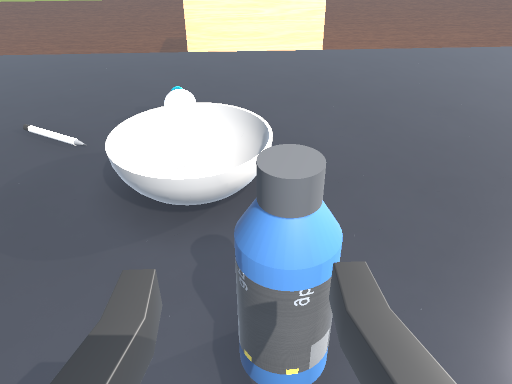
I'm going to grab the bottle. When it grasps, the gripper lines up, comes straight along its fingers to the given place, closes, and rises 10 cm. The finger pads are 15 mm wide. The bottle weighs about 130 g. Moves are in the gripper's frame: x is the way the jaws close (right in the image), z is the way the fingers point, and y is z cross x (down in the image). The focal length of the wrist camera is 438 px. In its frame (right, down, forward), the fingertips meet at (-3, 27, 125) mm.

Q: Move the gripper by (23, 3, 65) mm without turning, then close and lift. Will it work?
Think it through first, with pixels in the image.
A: Open fingertips: (239, 173) and (357, 170)
Their height above the table: 116 mm
Way in: clear.
The fingers overlap it by 16 mm from their tips.
Width at the pads: 27 mm
Once gripped, the pads press on it head-on.
Weight: about 130 g
Center of mass: (285, 284)
The pads can hold that.
Answer: Yes.
